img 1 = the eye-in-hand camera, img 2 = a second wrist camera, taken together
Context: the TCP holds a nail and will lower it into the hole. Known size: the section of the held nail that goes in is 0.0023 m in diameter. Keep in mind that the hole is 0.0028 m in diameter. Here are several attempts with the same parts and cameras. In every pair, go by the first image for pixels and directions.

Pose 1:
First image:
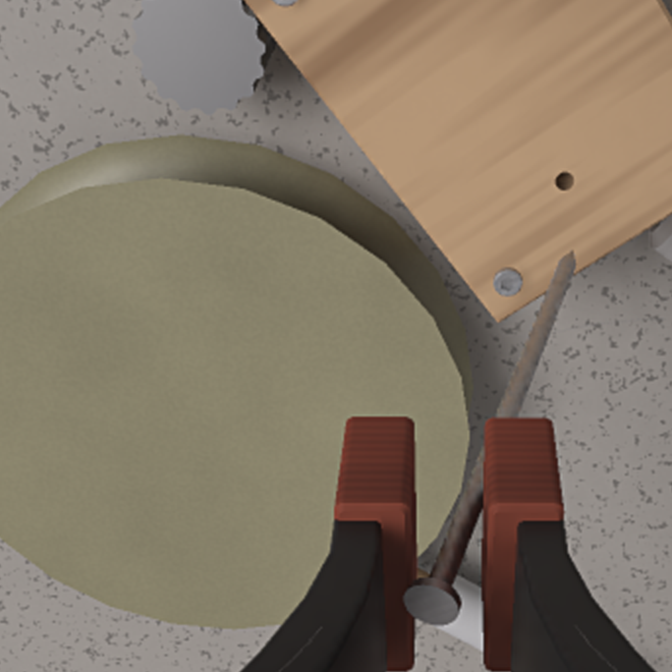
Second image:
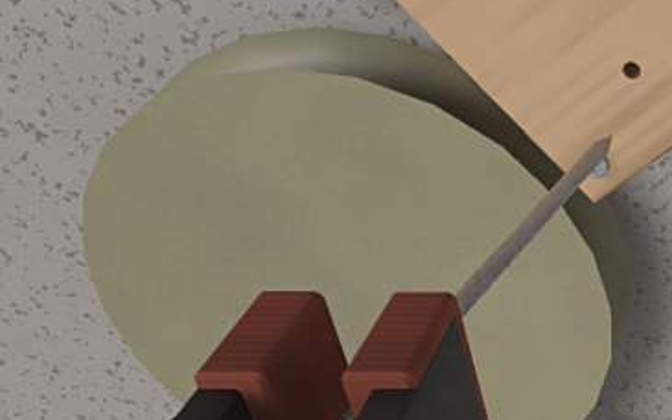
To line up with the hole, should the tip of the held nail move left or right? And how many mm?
0.9 mm right
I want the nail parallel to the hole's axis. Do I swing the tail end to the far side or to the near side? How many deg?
0°
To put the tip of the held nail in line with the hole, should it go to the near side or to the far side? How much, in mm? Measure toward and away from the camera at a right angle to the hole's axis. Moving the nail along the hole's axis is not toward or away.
2.4 mm to the near side
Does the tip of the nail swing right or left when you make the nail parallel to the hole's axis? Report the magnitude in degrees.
16° left
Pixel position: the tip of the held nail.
(572, 251)
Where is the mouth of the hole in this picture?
(564, 181)
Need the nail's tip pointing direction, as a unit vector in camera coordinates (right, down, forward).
[0.25, -0.64, 0.73]

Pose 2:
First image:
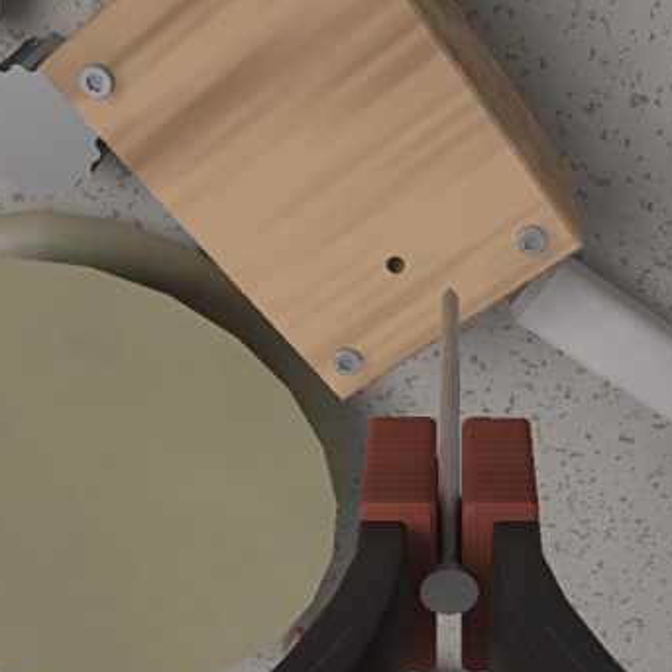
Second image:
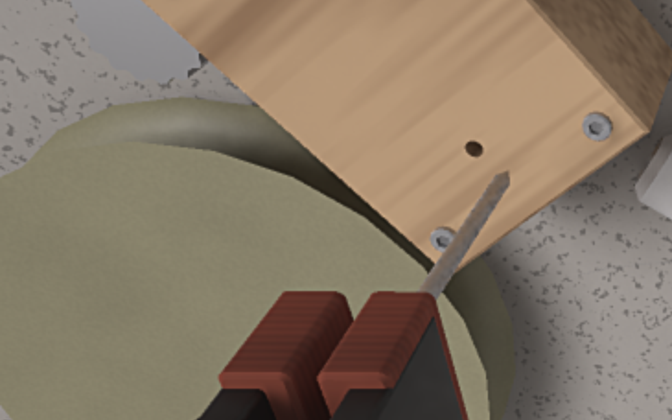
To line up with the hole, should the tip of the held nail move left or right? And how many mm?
7.8 mm left
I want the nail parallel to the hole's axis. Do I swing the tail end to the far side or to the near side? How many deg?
3° to the far side
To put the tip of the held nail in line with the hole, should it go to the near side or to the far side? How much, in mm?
1.6 mm to the far side
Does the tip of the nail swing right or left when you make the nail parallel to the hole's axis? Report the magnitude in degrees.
0°
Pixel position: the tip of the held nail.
(450, 288)
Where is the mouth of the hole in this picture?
(395, 265)
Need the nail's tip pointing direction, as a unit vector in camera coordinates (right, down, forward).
[-0.03, -0.56, 0.83]

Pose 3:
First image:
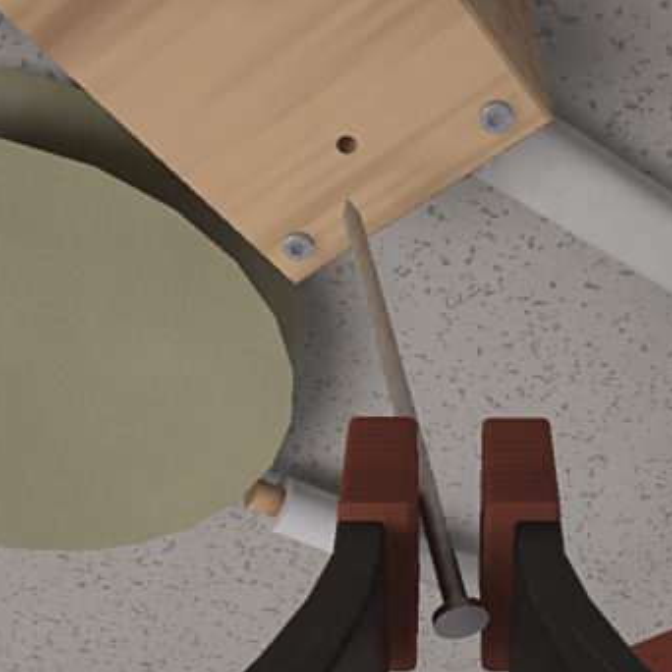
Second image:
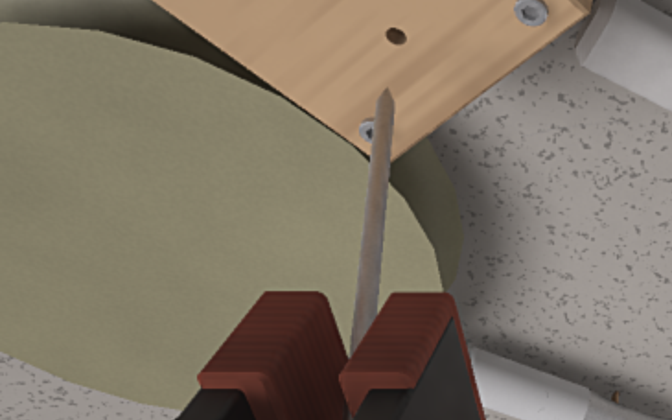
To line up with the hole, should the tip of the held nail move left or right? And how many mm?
0.1 mm left
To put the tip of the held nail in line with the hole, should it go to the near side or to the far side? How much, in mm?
2.3 mm to the near side
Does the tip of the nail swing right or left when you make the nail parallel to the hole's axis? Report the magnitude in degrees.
9° right
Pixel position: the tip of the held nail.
(347, 200)
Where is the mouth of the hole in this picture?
(346, 145)
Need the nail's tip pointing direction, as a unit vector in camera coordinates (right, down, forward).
[-0.24, -0.74, 0.63]
